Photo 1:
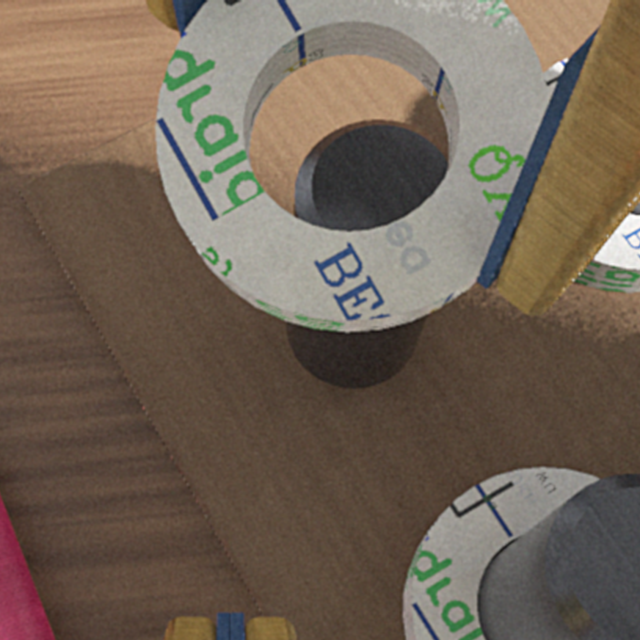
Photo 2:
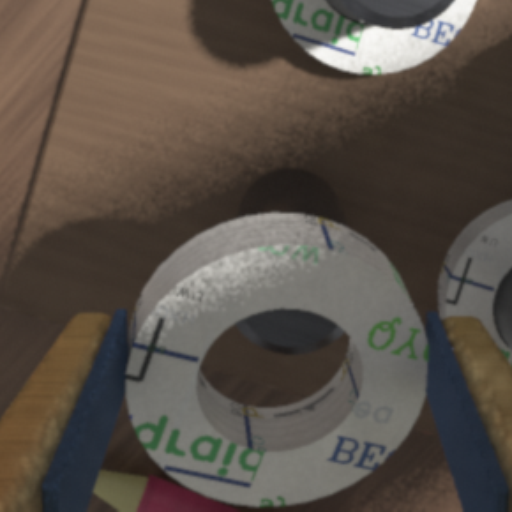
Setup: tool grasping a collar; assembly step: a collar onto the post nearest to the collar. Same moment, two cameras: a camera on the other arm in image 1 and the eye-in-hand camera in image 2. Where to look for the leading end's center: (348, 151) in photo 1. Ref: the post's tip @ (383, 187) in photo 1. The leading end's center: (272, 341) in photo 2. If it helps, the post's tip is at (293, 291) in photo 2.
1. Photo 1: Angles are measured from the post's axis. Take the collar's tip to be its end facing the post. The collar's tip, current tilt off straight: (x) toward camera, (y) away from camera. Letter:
y

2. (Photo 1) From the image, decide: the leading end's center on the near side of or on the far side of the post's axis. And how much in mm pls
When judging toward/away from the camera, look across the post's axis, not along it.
Near side, 1.9 mm

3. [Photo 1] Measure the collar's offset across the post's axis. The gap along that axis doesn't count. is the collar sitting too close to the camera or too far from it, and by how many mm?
too close to the camera, 1.9 mm

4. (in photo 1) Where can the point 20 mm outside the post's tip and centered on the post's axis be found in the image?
(403, 95)

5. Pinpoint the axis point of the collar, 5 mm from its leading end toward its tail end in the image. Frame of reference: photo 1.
(349, 138)

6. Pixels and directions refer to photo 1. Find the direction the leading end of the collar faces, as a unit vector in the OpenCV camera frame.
[0.08, 0.09, 0.99]

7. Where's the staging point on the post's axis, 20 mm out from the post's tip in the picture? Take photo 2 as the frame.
(294, 338)

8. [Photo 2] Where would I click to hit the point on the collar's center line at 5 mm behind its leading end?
(276, 361)

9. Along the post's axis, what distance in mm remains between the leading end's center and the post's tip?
10.3 mm

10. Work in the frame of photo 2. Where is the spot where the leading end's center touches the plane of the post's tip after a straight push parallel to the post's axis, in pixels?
(273, 317)

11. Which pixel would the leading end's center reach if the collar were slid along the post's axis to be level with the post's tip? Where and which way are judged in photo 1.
(342, 194)
